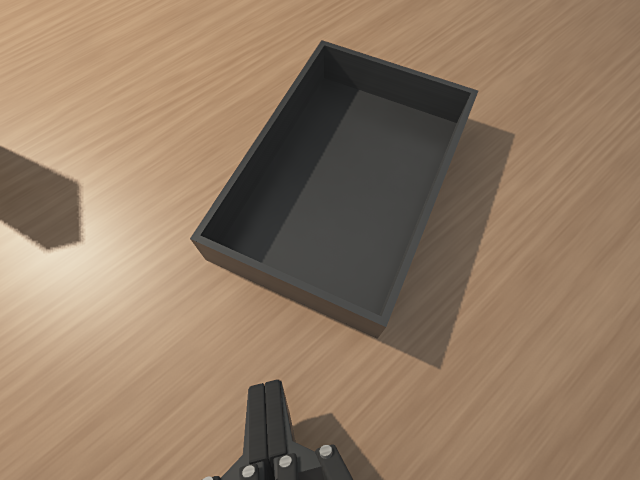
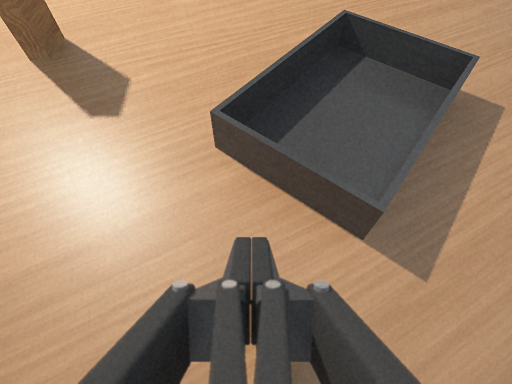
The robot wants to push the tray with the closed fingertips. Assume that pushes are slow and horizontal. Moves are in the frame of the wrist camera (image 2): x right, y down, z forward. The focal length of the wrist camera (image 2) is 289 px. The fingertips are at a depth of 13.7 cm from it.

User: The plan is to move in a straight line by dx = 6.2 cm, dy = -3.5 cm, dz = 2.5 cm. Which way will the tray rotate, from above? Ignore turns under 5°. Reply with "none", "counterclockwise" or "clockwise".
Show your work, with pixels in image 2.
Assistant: The push goes from [251, 261] to [362, 187].
In image 2, it goes mostly right.
The center of mass is at [349, 107]. Projected to the push's height, it's at [352, 98].
The push's line passes below the center of mass.
Pushing right, below the center of mass, turns it counterclockwise.
Answer: counterclockwise

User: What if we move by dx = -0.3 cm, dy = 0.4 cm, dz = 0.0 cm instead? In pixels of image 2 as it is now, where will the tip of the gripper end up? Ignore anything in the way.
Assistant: [245, 269]

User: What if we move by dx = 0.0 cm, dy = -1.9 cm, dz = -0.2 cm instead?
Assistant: [251, 222]

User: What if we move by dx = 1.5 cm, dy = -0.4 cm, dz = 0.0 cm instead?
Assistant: [283, 251]
